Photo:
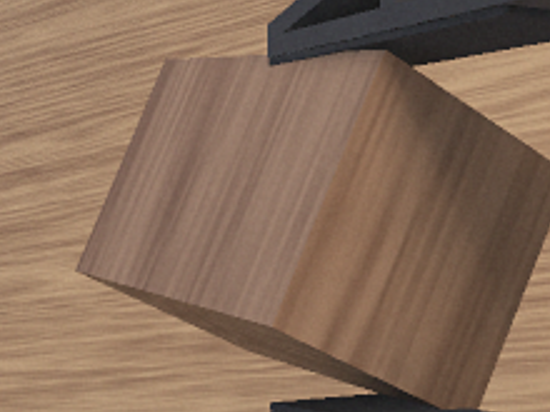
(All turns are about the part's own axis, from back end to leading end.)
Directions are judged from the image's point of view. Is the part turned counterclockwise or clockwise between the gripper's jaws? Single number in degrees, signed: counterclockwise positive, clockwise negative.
-23
